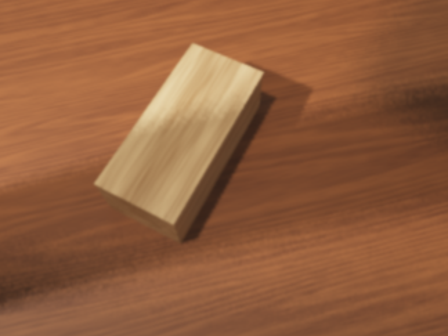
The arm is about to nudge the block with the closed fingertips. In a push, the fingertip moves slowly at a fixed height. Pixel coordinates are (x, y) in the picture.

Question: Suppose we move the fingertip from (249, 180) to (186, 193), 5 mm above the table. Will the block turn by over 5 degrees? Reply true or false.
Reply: true
